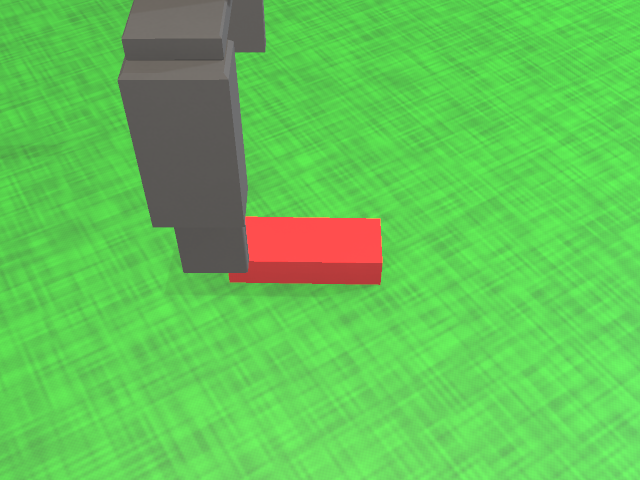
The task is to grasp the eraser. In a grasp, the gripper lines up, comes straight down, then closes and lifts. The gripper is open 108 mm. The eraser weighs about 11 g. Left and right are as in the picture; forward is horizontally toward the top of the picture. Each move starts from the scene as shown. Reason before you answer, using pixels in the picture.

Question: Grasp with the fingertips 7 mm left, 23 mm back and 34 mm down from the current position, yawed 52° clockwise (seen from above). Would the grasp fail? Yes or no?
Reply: Open fingertips: [75, 333] and [332, 192]
Their height above the table: 9 mm
Way in: clear.
The fingers overlap it by 3 mm from their tips.
They meet a corner or a slope.
That's too steep for friction to hold.
Answer: Yes

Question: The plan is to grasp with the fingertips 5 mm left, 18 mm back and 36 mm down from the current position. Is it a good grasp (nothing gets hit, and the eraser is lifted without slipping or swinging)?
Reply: Open fingertips: [234, 152] and [209, 376]
Their height above the table: 7 mm
Way in: clear.
The fingers overlap it by 5 mm from their tips.
Width at the pads: 21 mm
Once gripped, the pads press on it head-on.
Weight: about 11 g
Center of mass: [305, 250], 25 mm horizontally from the middle of where it's gripped
The pads can hold that.
Answer: Yes

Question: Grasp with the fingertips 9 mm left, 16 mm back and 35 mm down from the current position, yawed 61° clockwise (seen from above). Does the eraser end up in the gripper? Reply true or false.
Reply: Open fingertips: [66, 300] and [340, 194]
Their height above the table: 8 mm
Way in: clear.
The fingers overlap it by 4 mm from their tips.
They meet a corner or a slope.
That's too steep for friction to hold.
Answer: false

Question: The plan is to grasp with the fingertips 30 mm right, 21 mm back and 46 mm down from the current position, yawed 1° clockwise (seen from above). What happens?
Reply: Open fingertips: [314, 402] and [321, 176]
Their height above the table: -4 mm
Way in: a finger hits the table at [343, 402].
Answer: A finger hits the table on the way in.
